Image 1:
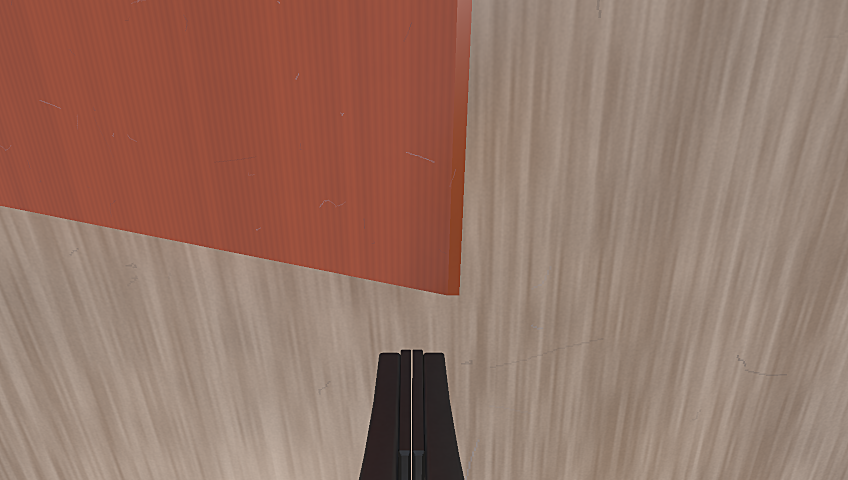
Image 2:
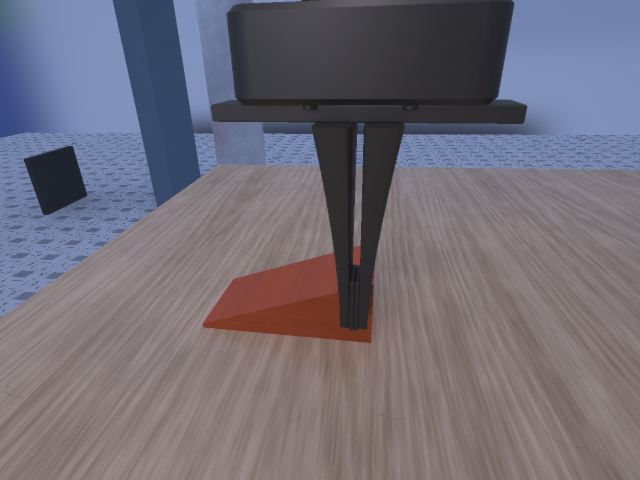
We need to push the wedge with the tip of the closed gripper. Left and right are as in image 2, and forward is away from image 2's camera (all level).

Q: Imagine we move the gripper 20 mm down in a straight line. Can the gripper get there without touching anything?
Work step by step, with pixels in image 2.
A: Path of the gripper's tip: [354, 319] to [353, 352]
Height above the table: 33 mm to 13 mm
Nothing is in the way.
Answer: Yes.
